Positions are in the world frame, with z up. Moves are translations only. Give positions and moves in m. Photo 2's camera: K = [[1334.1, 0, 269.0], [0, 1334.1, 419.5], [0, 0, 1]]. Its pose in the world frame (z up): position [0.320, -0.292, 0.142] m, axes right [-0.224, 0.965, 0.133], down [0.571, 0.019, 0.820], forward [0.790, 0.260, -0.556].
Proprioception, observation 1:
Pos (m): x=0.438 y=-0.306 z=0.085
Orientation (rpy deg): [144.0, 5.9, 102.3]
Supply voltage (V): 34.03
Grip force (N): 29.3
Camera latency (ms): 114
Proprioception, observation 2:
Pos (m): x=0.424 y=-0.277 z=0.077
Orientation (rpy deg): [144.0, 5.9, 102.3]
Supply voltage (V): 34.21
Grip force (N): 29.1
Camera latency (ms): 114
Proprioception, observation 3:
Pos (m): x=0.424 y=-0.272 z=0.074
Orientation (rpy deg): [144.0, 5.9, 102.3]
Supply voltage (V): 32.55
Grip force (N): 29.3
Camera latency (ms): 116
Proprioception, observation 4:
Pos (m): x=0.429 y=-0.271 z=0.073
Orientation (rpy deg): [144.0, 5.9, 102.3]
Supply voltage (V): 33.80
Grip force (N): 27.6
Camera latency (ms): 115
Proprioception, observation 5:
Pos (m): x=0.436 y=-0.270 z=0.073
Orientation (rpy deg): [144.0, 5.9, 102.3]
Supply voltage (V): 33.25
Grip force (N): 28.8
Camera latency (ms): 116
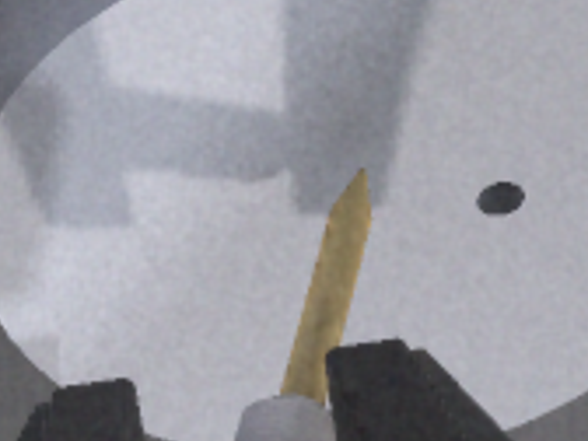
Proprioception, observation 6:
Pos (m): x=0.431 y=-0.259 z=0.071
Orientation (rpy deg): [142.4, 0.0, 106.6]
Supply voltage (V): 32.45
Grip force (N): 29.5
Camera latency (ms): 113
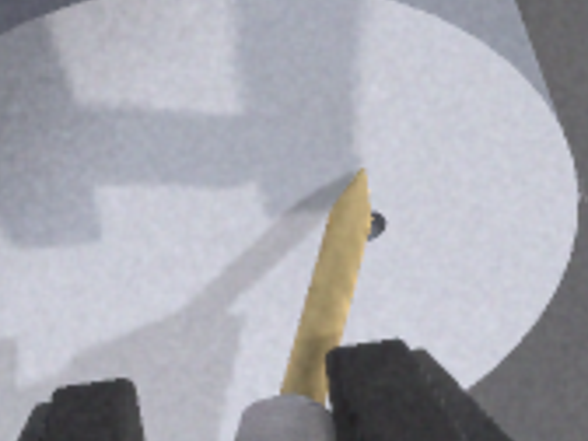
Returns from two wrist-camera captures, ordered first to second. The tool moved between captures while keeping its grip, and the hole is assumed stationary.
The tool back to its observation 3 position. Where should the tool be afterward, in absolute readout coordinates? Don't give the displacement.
x=0.424 y=-0.272 z=0.074

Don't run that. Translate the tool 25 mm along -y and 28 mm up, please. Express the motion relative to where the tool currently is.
x=0.000 y=-0.025 z=0.028
